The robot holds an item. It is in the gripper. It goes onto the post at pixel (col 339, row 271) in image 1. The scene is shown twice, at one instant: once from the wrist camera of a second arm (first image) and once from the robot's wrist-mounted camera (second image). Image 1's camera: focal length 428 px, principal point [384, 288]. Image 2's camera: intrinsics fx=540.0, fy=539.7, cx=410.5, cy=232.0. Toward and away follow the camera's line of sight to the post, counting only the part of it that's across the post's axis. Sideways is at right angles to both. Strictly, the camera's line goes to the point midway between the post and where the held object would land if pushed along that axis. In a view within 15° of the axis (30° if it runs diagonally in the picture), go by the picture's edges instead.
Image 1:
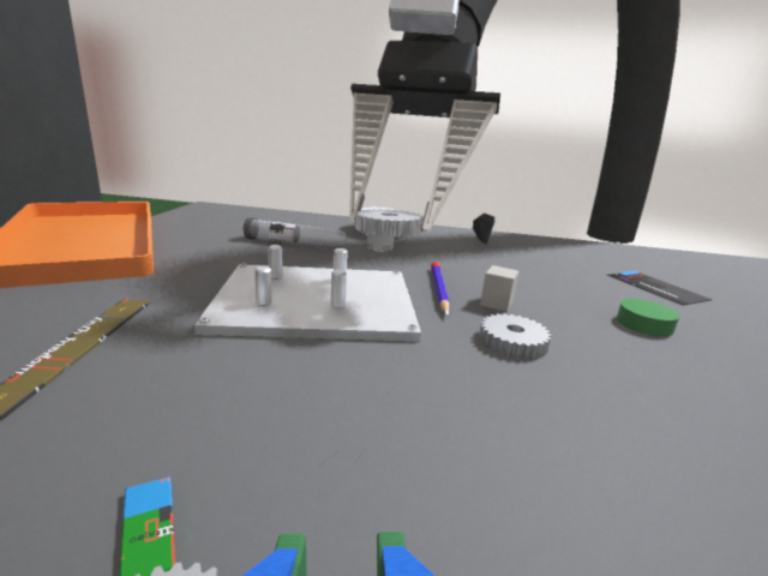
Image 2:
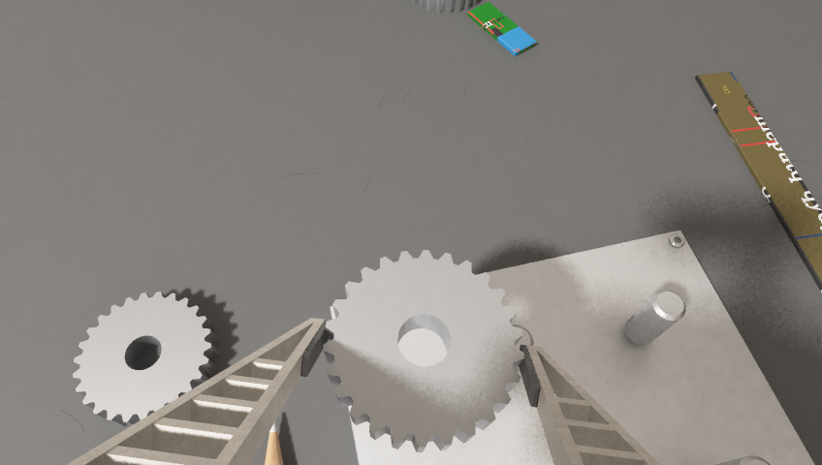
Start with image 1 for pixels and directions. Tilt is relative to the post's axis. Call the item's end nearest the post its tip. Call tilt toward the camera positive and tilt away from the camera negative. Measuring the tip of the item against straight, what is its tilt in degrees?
+2°

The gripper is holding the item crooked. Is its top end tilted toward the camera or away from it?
away

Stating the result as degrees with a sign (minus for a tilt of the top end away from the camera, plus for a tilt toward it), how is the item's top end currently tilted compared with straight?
-2°

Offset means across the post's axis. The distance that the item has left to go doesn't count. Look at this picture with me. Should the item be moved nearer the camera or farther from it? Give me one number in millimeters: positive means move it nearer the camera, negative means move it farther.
+8.5 mm

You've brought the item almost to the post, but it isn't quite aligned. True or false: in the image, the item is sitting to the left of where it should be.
False
